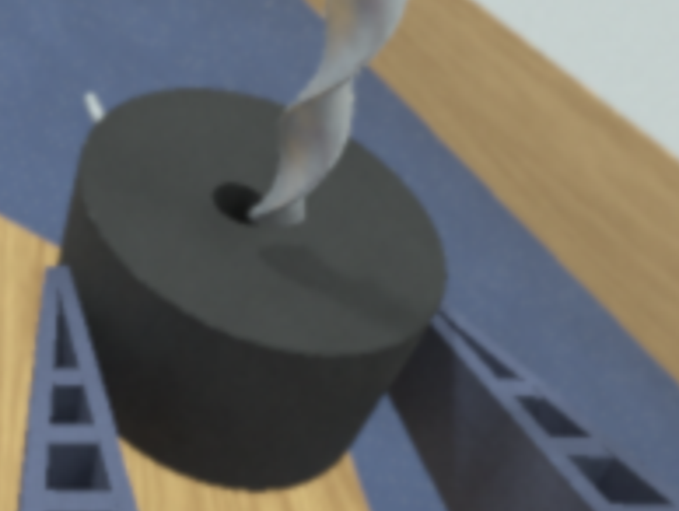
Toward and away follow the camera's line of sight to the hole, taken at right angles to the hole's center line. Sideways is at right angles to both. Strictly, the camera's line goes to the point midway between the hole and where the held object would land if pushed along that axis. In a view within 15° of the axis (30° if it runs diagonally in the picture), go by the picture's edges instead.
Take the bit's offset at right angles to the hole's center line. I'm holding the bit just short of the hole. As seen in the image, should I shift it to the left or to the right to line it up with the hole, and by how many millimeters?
To the left, 5 mm
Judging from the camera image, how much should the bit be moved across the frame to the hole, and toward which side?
5 mm toward the left
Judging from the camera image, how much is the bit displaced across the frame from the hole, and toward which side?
5 mm toward the right
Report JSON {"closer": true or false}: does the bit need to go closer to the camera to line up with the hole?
{"closer": false}
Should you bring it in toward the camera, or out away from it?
Out away from it
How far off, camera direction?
6 mm too close to the camera.
